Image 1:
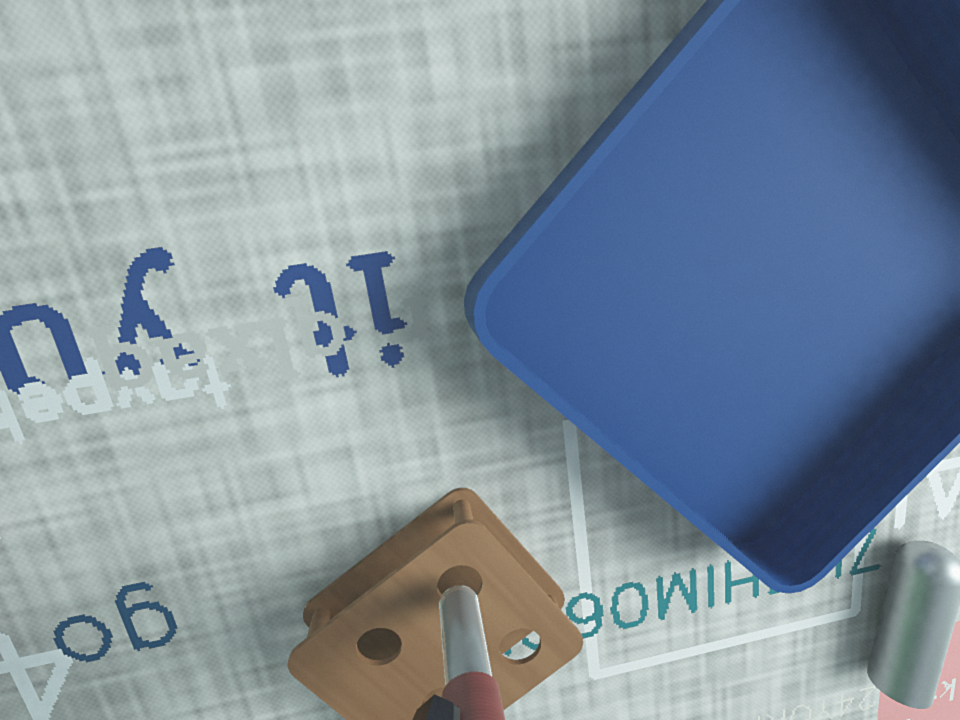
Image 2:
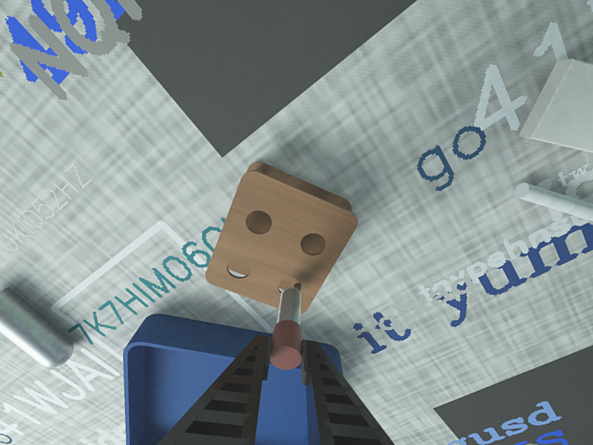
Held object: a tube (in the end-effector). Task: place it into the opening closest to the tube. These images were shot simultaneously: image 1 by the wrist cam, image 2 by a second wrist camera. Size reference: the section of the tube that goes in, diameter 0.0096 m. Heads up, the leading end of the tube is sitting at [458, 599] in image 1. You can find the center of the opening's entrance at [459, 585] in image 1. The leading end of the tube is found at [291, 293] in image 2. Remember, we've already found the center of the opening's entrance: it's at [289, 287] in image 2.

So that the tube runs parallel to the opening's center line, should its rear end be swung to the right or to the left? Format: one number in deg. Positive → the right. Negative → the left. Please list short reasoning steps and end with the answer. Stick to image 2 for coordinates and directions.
Tip at [291, 293]
30 mm back along its center line: [286, 342]
If it were straight, that would be at [289, 343]
The difference has a component of 2.5 px to the left
At about 2.59 px/mm, that's 2.5 / 2.59 = 1.0 mm
Its rear end leans asin(1.0 / 30) = 2° that way, so its tip points to the right
Final answer: 2

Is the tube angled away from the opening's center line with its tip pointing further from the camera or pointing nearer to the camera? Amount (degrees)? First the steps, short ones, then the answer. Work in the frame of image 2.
If it were straight, the tube would be seen about 39° from end-on
It's seen about 37° from end-on
Its rear end leans 39 - 37 = 2° nearer to the camera, so its tip points further from the camera
Final answer: further, 2°

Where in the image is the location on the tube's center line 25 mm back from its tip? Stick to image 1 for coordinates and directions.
[471, 697]

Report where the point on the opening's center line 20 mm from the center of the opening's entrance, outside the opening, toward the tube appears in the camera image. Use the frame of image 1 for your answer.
[468, 649]

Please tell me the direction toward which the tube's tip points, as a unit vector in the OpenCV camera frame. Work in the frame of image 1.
[-0.14, -0.26, 0.95]

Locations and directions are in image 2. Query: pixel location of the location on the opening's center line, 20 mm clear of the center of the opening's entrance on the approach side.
[288, 316]

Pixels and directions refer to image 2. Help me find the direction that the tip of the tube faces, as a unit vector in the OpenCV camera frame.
[0.05, -0.38, 0.92]

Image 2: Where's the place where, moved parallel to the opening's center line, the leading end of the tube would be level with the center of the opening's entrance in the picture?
[291, 287]

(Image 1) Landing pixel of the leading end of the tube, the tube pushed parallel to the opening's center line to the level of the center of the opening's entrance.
[456, 585]

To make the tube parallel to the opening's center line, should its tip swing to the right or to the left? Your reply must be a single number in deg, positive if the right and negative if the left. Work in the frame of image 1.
0

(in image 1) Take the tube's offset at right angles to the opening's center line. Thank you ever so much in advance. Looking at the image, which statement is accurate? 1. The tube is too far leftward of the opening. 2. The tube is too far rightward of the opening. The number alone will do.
1

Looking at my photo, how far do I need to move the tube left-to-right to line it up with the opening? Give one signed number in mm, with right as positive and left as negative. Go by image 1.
+0.9 mm
